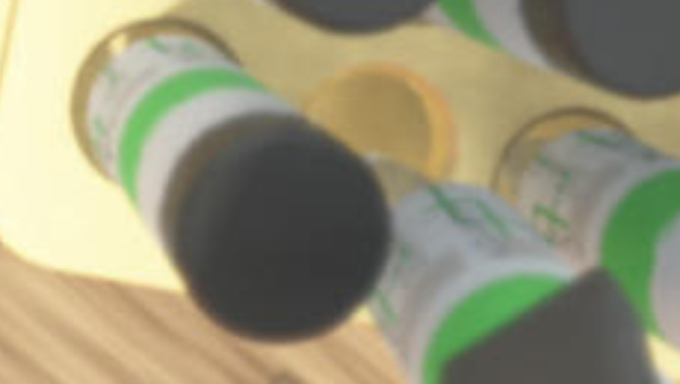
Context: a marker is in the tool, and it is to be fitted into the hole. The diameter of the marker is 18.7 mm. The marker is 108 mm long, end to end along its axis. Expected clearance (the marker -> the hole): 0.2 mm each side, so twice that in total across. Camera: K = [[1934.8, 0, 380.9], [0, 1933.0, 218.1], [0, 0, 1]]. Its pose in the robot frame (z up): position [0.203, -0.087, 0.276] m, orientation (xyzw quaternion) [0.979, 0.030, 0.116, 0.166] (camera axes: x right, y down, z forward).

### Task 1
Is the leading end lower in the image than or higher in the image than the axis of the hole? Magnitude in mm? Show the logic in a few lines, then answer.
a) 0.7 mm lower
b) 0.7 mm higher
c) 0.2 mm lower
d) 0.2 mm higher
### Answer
Leading end at (367, 157), hole at (373, 151)
Gap along the axis ≈ 0.3 mm
Pushed straight in, it lands at (367, 157)
Its miss has a component of 5.6 px toward the bottom of the picture
Scale that way ≈ 8.02 px/mm
Offset = 5.6 / 8.02 = 0.7 mm
So: a

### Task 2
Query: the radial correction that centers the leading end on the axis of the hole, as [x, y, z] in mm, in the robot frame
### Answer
[0.7, 0.7, -0.1]

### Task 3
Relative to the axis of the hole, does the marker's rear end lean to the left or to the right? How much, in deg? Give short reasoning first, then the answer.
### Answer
Leading end at (367, 157)
50 mm back along its center line: (468, 297)
If it were straight, that would be at (492, 246)
The difference has a component of 21.9 px to the left
At about 9.75 px/mm, that's 21.9 / 9.75 = 2.2 mm
Its rear end leans asin(2.2 / 50) = 3° that way, so its leading end points to the right
So: 3 degrees left

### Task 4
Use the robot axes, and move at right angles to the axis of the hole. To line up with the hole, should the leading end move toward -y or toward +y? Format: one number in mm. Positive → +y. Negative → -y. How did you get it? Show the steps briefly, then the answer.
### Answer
Move to the right ≈ 0.8 mm, along [1.00, 0.07, -0.03]
Move toward the bottom of the picture ≈ -0.7 mm, along [0.07, -0.99, 0.13]
y: 0.8 × 0.07 + -0.7 × -0.99 = 0.7 mm
So: 0.7

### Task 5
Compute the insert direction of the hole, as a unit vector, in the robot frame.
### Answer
[-0.02, -0.13, -0.99]

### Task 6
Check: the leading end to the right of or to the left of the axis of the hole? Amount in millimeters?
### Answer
0.8 mm left

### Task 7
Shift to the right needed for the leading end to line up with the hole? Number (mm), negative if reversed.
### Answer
0.8

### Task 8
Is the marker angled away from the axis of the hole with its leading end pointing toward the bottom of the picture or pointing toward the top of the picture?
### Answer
Up

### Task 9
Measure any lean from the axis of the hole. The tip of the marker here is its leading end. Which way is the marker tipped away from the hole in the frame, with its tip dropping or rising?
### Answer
rising
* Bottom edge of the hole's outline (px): (373, 227)
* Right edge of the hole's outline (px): (448, 147)
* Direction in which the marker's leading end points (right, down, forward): [-0.21, -0.31, 0.93]
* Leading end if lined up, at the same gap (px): (373, 151)
